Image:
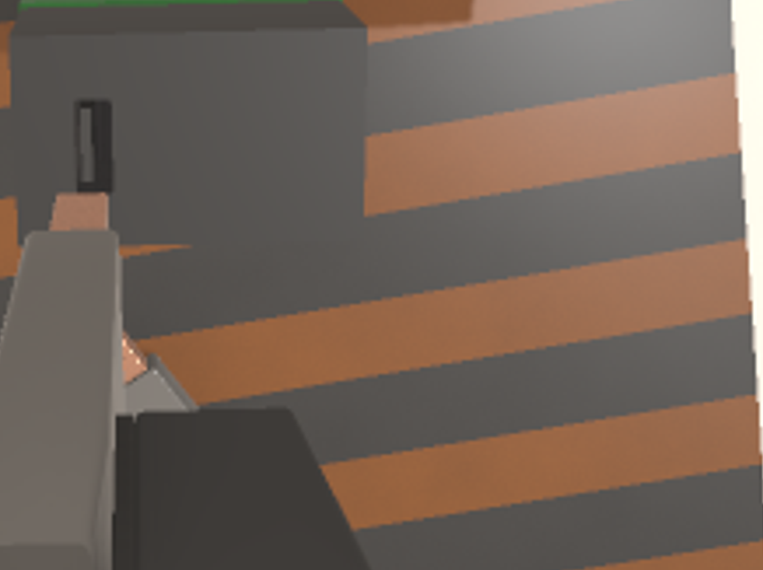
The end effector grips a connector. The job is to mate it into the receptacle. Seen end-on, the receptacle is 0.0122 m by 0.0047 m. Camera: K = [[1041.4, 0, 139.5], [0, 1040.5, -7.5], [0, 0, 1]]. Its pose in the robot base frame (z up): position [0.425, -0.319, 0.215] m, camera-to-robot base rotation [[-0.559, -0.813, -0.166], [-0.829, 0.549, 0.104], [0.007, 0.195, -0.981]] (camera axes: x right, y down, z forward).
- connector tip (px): x=84, y=256
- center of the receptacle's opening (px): x=93, y=147
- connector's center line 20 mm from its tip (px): x=69, y=382
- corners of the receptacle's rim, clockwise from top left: x=72, y=100, x=111, y=99, x=113, y=193, x=76, y=194
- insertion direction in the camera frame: [-0.01, -0.20, 0.98]
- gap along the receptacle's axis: 36.5 mm
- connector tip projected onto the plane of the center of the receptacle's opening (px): x=97, y=125
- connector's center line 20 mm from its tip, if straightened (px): x=71, y=382
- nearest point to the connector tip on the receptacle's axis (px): x=78, y=286
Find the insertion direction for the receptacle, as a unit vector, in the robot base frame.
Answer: [0.00, 0.00, -1.00]
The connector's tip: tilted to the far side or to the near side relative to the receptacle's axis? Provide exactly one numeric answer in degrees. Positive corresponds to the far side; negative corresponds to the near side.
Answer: 0
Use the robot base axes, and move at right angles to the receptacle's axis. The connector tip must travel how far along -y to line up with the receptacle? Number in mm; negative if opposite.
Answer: -2.1
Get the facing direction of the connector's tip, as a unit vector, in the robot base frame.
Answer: [0.00, -0.01, -1.00]
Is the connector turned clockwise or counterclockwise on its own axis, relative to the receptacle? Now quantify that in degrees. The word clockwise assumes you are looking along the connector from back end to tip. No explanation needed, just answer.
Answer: 0°
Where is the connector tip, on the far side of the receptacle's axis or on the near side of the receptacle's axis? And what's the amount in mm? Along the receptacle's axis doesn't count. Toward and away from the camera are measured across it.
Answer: 2.9 mm to the near side
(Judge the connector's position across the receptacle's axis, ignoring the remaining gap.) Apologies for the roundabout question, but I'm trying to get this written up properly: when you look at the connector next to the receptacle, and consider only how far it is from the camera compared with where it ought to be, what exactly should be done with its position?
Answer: Move it farther from the camera
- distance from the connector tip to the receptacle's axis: 2.9 mm
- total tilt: 0°
